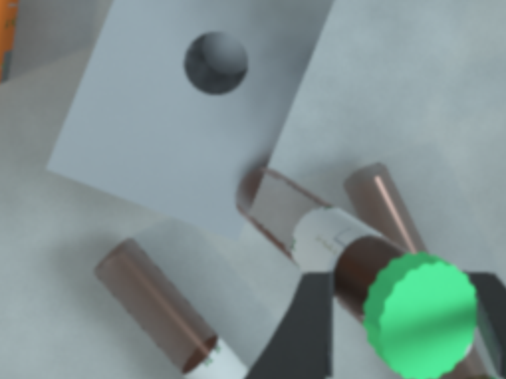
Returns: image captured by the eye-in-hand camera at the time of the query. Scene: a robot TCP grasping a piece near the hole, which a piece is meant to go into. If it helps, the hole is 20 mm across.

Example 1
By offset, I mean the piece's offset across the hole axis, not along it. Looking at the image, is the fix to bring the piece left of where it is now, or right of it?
The fix is to bring it left.
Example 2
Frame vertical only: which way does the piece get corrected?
Toward the top
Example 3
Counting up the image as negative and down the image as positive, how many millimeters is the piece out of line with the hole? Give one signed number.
+40.4 mm
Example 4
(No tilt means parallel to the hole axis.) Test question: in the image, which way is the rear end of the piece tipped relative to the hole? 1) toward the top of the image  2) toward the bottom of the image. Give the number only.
1
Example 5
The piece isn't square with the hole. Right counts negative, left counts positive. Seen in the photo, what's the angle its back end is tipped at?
-21°
